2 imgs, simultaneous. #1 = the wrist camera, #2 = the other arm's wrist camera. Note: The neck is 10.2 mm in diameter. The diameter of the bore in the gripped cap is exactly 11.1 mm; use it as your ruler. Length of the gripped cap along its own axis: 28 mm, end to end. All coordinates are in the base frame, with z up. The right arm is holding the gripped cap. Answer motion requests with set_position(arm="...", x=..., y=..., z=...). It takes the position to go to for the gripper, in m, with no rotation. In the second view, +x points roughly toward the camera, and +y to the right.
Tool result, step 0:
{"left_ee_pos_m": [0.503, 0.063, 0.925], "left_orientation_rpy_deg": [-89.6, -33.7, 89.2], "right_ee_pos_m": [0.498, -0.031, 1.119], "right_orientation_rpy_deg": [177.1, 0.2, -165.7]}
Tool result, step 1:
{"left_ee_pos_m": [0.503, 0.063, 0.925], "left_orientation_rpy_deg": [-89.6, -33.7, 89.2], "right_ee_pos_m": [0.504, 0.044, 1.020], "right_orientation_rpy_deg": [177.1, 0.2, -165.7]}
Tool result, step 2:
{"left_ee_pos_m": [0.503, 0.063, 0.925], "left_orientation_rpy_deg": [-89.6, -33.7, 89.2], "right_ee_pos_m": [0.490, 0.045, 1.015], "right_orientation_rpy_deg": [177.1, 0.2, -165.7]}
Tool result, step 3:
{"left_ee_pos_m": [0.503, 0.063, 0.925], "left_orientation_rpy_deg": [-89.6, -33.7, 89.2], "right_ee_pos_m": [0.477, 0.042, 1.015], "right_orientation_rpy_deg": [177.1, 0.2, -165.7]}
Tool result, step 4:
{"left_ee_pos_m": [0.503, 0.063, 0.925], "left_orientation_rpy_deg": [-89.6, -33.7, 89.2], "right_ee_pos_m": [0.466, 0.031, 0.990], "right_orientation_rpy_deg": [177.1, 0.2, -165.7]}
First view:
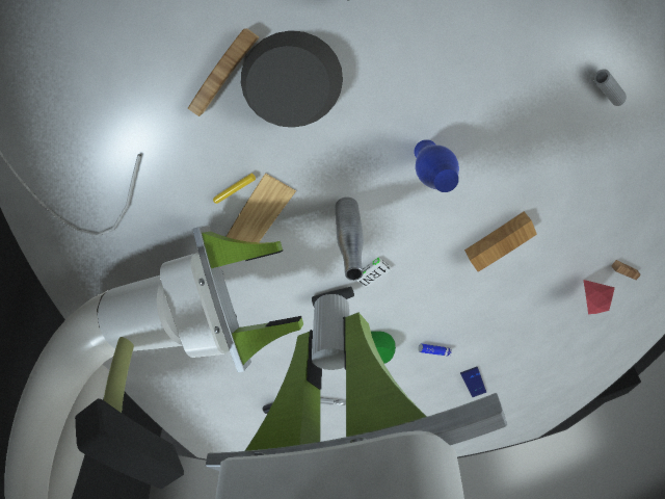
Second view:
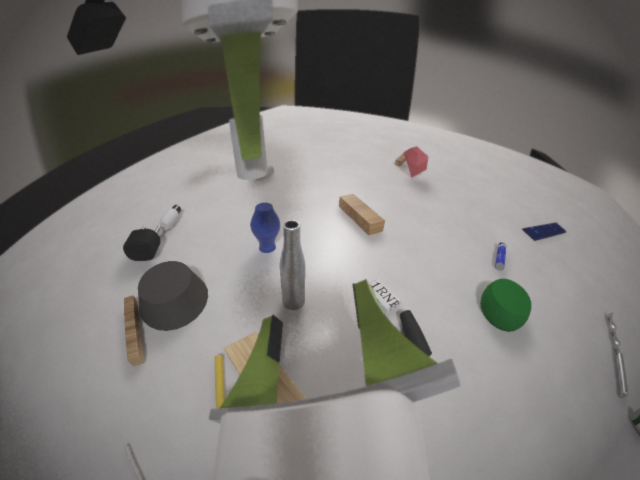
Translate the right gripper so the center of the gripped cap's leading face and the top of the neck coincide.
set_position(arm="right", x=0.458, y=0.049, z=0.955)

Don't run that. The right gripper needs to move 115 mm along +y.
set_position(arm="right", x=0.466, y=0.146, z=0.990)

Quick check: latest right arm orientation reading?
[177.1, 0.2, -165.7]
